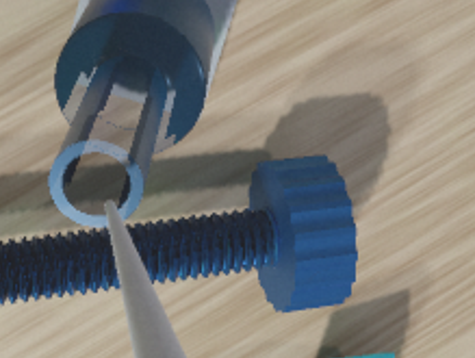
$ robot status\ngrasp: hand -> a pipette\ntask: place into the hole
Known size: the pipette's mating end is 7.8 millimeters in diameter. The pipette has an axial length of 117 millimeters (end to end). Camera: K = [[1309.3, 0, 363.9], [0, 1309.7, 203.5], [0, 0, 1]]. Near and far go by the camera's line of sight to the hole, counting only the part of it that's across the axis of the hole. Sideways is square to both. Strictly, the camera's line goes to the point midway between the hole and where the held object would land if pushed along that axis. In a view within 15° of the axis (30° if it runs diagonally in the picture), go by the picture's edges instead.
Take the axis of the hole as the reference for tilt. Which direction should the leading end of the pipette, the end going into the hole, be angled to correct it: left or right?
right
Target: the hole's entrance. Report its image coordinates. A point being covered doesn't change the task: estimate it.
(96, 184)
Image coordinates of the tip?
(109, 204)
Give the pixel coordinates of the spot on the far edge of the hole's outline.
(86, 214)
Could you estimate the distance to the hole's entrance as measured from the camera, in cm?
21.8 cm
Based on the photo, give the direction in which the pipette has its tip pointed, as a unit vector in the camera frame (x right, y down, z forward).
[-0.32, -0.51, 0.80]
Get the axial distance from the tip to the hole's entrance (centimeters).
0.76 cm
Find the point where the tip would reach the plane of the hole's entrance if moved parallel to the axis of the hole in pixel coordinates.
(114, 187)
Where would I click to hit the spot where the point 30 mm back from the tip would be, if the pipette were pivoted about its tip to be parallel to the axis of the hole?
(84, 285)
